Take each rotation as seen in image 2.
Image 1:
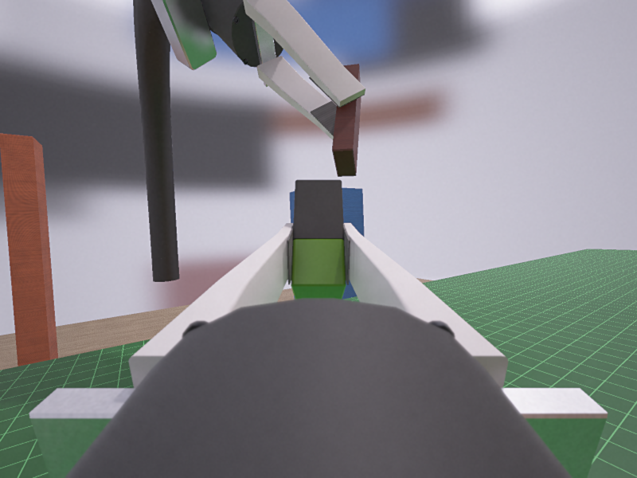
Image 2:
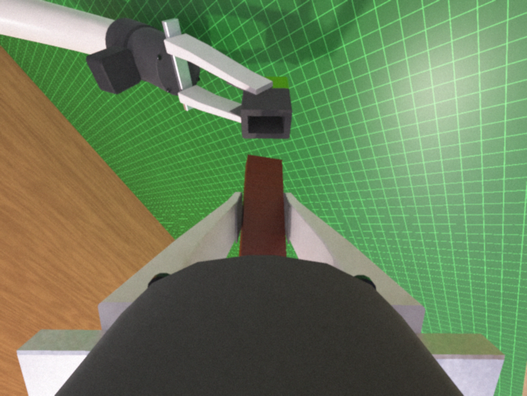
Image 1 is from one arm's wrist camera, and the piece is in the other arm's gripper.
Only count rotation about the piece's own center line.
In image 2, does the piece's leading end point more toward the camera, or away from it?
away
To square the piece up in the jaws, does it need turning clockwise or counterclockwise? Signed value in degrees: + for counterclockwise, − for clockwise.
11
